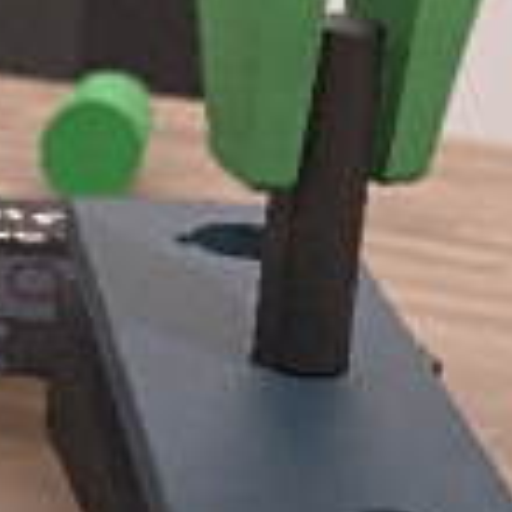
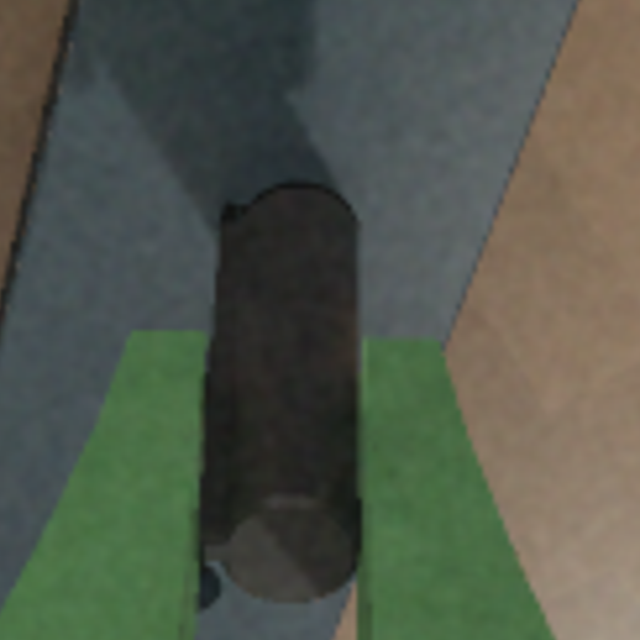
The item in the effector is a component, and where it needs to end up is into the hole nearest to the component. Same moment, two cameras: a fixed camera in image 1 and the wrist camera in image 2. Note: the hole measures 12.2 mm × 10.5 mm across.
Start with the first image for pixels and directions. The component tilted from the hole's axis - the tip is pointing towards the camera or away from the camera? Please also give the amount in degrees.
away, 0.1°
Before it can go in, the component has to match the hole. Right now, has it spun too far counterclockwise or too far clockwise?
counterclockwise
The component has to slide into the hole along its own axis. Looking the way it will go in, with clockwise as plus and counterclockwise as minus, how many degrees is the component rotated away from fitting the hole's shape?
-13.6°
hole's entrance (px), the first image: [306, 362]
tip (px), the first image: [306, 360]
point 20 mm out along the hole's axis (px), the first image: [323, 206]
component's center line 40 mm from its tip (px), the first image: [340, 44]
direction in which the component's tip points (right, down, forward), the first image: [-0.11, 0.98, 0.19]
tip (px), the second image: [298, 235]
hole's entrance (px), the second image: [298, 233]
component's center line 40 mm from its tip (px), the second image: [290, 530]
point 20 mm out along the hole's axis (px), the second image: [296, 368]
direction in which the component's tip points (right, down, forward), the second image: [0.02, -0.62, 0.78]
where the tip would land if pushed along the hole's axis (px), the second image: [298, 233]
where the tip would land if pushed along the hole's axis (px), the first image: [306, 362]
